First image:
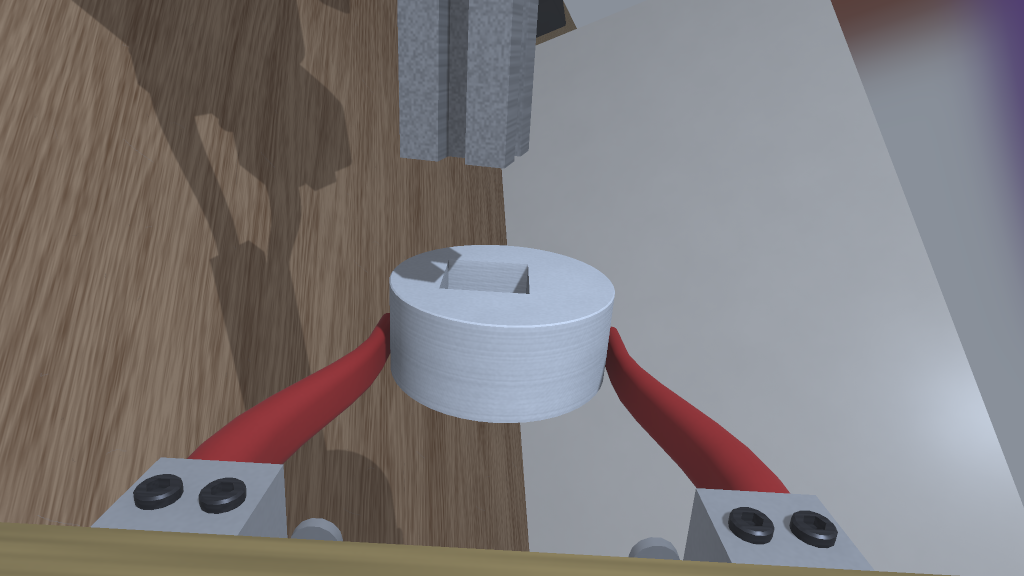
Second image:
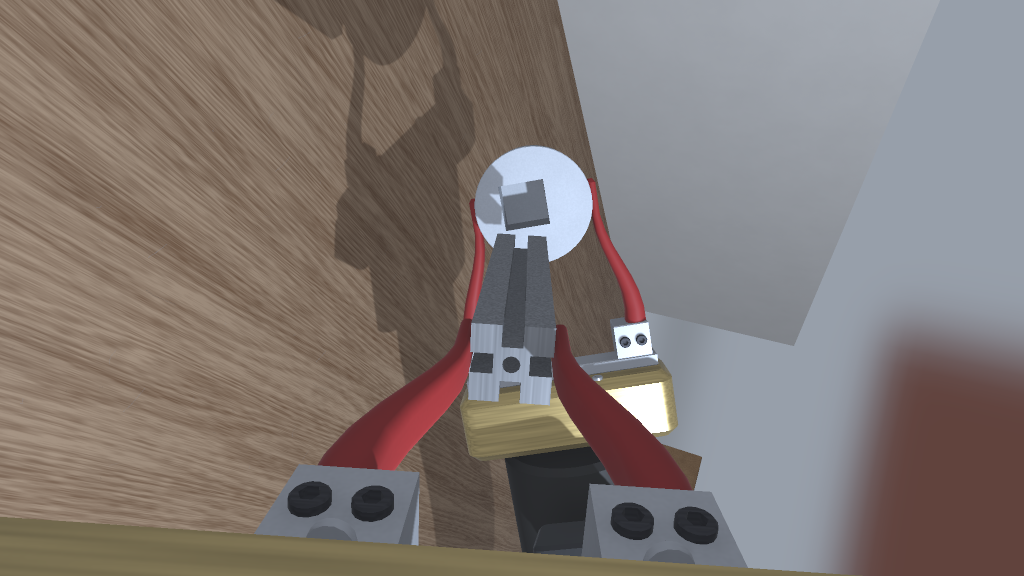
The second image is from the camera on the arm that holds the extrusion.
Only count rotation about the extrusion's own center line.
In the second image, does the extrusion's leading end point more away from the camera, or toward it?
away

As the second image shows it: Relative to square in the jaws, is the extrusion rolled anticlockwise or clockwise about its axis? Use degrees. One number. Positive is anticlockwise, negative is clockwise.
0

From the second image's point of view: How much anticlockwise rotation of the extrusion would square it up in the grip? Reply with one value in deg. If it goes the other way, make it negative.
0

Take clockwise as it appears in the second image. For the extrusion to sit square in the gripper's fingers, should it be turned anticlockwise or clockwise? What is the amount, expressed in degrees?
0 degrees
